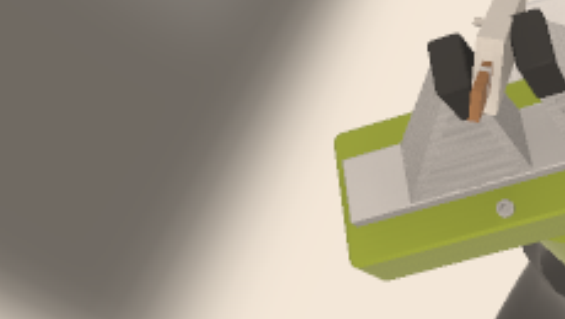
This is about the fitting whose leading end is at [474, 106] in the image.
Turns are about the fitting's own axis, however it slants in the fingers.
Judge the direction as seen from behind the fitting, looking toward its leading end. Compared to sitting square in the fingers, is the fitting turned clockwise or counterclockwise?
counterclockwise
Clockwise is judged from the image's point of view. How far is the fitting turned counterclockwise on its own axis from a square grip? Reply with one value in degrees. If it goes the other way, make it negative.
-24.7
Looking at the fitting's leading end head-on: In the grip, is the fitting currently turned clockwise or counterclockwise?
clockwise
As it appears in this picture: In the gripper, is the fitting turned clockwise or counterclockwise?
clockwise
